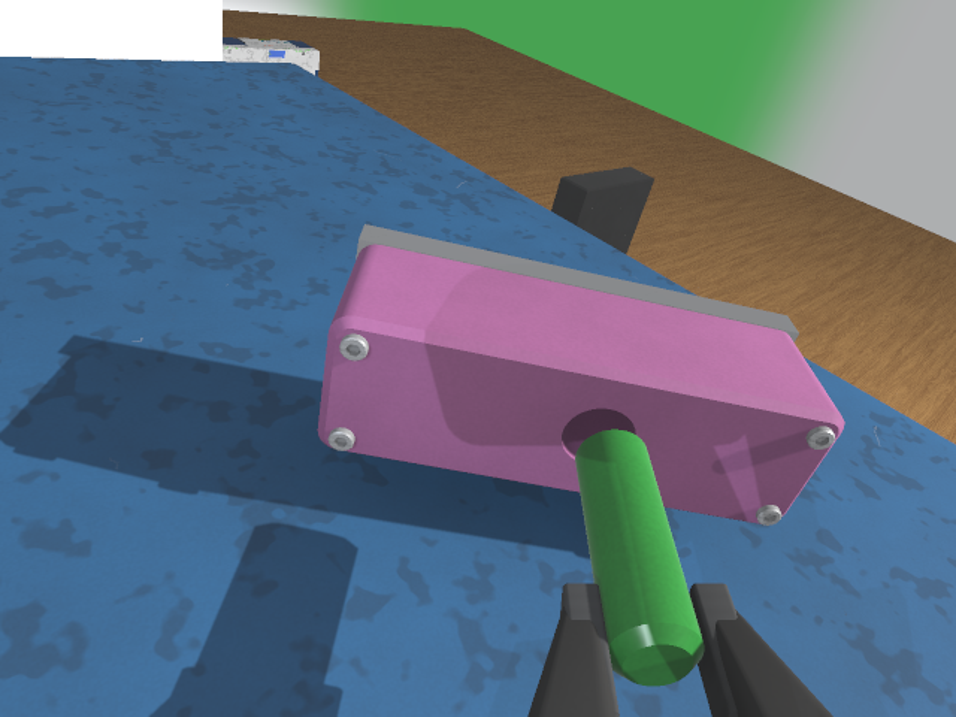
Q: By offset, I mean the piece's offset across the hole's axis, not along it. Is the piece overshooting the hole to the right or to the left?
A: right

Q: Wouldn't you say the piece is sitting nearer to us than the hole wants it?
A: Yes
